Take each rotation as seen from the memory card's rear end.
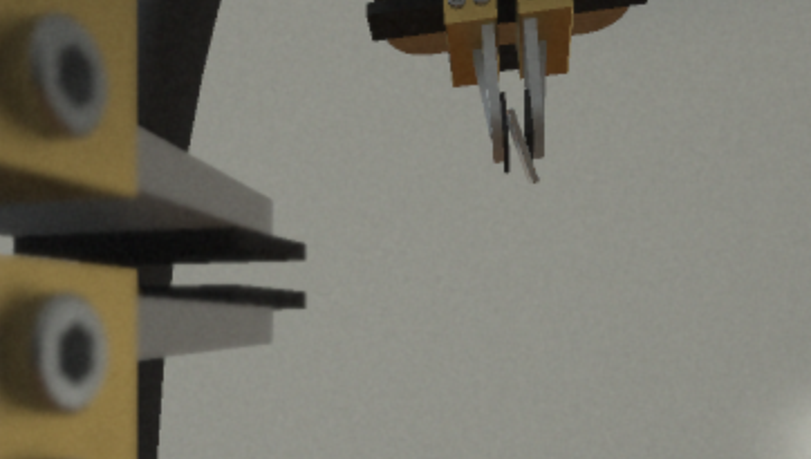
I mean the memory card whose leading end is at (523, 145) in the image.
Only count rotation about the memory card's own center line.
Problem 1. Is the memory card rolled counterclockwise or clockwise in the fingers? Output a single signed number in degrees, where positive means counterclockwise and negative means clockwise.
-15
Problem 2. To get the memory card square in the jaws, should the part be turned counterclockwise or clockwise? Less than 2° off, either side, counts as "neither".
Counterclockwise
